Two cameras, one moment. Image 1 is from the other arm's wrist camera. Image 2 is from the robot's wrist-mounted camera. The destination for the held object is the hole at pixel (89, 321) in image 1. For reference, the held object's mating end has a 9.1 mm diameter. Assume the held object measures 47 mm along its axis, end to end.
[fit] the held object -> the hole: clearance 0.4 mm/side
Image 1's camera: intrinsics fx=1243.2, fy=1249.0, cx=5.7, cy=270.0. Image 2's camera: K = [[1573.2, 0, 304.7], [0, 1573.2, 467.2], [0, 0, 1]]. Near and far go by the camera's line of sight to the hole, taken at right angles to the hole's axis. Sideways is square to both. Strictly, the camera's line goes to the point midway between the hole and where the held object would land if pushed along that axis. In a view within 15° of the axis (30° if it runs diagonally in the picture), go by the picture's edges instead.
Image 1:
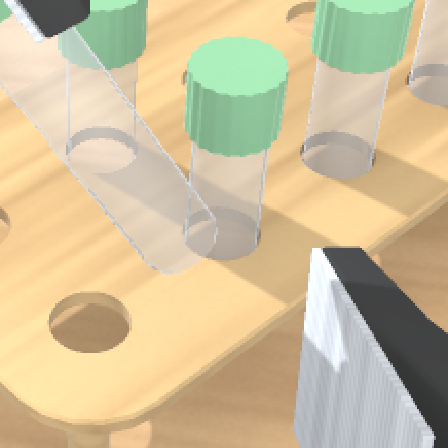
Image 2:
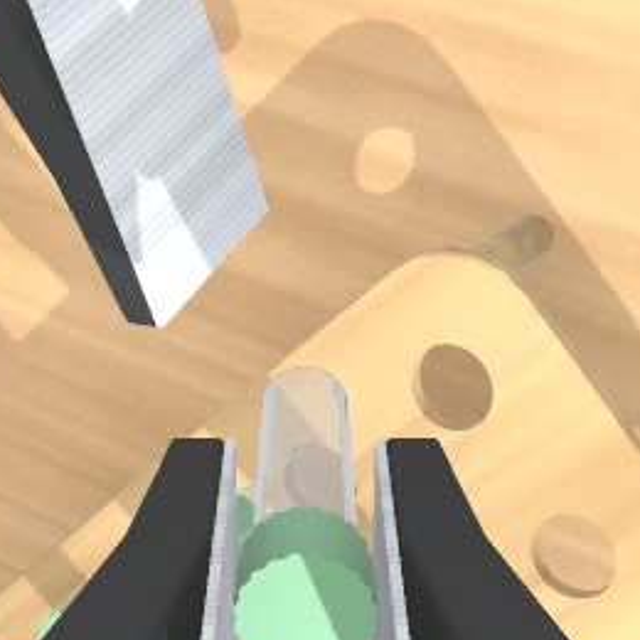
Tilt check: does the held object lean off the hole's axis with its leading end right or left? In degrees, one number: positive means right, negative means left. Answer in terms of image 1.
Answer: 31.0
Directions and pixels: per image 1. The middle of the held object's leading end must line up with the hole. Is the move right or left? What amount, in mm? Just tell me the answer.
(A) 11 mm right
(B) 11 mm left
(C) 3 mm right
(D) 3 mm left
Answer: B
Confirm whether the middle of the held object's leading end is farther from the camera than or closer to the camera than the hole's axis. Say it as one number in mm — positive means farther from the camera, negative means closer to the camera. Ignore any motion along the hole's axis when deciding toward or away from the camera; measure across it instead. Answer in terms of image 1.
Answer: 0
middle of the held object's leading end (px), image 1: (183, 244)
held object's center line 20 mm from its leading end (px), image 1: (91, 125)
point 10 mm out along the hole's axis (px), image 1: (89, 263)
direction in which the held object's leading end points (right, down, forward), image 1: [0.56, 0.60, 0.57]
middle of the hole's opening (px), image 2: (451, 387)
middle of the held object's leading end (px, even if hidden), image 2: (305, 403)
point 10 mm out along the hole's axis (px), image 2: (409, 416)
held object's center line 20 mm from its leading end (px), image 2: (305, 480)
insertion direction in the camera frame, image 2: [0.52, -0.35, 0.78]
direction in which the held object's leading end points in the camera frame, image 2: [0.00, -0.40, 0.92]
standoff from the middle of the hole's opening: 14 mm
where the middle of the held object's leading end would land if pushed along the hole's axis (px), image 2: (367, 365)
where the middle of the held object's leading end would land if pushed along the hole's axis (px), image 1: (177, 325)
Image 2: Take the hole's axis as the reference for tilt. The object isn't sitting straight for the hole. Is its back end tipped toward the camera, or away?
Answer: Toward
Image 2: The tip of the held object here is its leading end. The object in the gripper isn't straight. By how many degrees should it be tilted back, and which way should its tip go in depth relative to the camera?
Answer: 25.2°, tip toward the camera
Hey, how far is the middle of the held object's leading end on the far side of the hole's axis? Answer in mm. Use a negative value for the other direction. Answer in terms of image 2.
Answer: 8
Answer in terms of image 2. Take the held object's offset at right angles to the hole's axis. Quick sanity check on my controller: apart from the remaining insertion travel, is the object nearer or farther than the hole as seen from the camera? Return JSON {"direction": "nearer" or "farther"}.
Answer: {"direction": "farther"}
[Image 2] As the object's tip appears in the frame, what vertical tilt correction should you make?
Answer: Tip tilted down
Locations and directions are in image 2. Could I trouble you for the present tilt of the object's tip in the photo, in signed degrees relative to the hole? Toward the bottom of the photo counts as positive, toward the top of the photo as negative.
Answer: -18.7°
